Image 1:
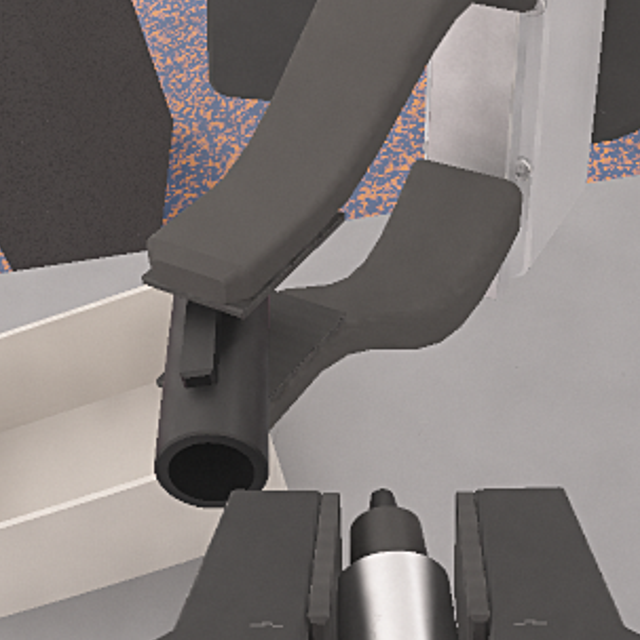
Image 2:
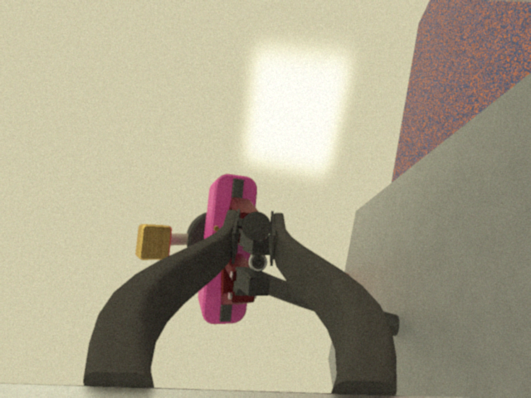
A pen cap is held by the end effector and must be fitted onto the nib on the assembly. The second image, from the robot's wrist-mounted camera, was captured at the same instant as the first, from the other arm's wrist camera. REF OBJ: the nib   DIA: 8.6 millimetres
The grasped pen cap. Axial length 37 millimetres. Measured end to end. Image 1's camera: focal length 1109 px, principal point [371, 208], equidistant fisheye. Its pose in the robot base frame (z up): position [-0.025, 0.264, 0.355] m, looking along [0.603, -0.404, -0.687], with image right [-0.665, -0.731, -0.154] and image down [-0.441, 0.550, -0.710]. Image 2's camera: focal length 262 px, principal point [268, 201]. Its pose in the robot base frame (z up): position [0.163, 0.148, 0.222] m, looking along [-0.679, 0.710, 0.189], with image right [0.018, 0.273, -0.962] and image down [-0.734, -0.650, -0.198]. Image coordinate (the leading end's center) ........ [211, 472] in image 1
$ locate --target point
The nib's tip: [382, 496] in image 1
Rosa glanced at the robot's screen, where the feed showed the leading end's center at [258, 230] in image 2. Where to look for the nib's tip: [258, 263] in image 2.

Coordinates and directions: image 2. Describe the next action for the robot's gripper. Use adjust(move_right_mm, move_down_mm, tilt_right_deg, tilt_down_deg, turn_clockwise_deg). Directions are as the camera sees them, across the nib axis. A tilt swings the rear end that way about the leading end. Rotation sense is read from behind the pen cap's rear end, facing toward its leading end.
adjust(0.5, 19.0, 2, 0, 0)
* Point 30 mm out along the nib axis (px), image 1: [364, 333]
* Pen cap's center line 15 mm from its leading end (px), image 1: [216, 383]
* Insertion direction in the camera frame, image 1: [0.07, 0.52, -0.85]
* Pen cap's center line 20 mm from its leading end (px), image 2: [257, 228]
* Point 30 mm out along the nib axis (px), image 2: [259, 267]
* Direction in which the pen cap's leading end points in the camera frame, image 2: [-0.02, 0.16, 0.99]
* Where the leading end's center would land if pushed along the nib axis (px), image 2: [257, 230]
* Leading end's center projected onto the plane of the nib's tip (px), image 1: [210, 493]
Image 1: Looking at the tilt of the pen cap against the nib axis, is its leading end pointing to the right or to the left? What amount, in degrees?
0°
